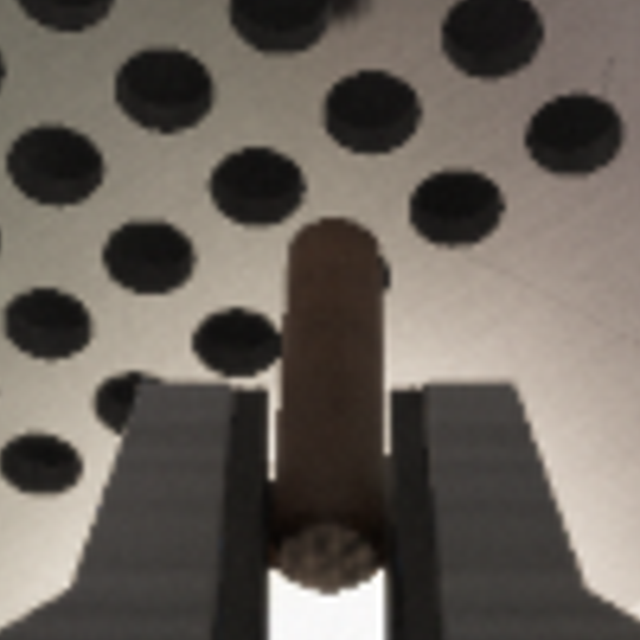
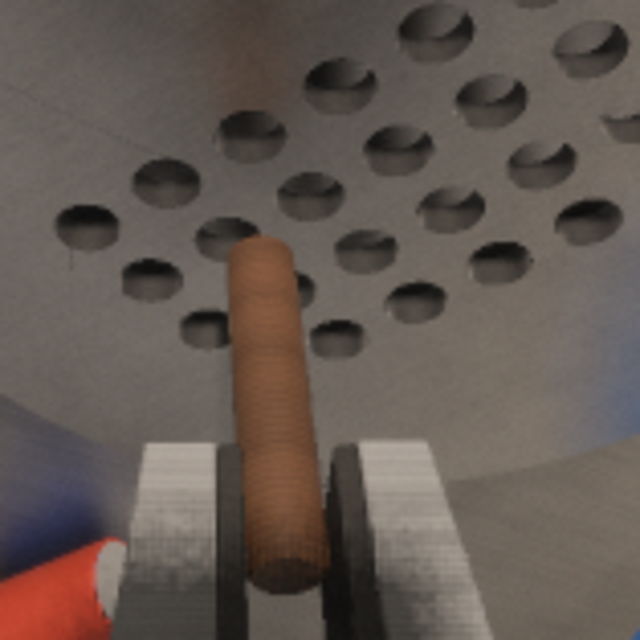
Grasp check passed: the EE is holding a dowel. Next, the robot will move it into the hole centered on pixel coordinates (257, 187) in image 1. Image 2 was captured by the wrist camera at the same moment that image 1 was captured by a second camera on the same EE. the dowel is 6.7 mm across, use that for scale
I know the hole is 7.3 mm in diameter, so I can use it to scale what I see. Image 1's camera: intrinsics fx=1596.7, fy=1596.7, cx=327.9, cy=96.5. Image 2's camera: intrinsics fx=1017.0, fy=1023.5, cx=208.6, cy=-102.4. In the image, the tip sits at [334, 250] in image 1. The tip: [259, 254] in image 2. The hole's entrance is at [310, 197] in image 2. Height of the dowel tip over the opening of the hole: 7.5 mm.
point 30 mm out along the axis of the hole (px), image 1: [238, 471]
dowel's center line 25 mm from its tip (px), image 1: [328, 506]
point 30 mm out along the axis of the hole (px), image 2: [347, 487]
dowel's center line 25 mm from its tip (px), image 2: [282, 519]
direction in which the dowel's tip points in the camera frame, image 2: [-0.03, -0.52, 0.86]
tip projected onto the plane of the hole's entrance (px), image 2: [255, 195]
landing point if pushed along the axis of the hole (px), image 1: [334, 191]
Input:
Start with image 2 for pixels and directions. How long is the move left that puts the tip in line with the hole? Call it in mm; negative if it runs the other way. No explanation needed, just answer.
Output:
-5.7
